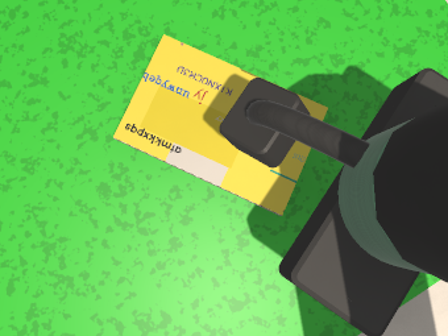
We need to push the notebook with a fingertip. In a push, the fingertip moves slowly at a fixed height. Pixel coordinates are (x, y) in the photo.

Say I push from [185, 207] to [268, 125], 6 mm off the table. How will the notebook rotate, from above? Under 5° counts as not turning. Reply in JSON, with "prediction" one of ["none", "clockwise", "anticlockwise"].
{"prediction": "anticlockwise"}
